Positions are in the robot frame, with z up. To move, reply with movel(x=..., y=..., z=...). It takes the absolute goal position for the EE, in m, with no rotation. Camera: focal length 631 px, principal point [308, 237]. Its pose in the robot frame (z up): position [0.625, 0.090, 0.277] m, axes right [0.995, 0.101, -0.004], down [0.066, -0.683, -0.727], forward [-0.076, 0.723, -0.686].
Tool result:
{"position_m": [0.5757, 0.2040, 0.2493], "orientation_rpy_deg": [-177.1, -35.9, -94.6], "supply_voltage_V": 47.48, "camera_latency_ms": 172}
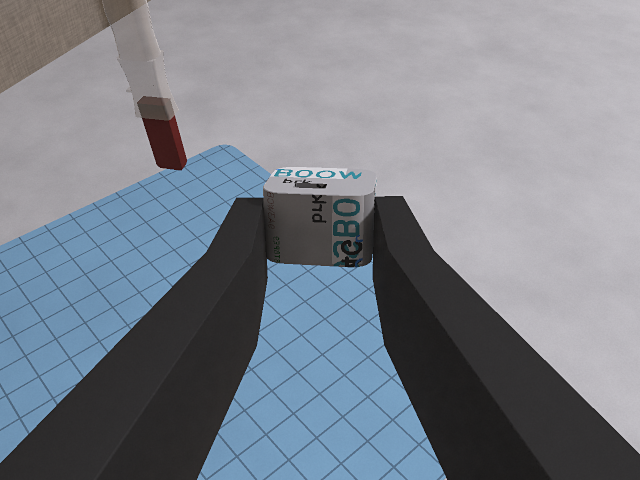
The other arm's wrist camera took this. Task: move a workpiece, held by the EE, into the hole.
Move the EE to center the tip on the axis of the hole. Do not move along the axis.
movel(x=0.6093, y=0.1945, z=0.2544)
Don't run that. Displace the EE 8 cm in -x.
movel(x=0.4957, y=0.2040, z=0.2493)
